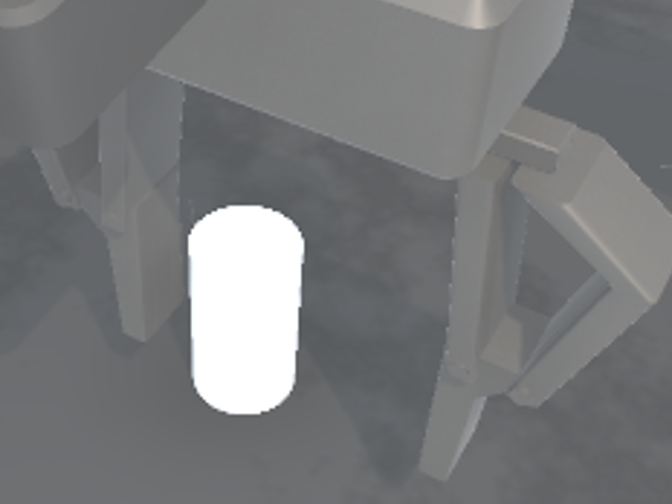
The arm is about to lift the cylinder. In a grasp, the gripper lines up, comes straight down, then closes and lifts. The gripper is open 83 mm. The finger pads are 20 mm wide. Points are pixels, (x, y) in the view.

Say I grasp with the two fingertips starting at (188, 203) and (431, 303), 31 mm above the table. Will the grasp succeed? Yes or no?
No
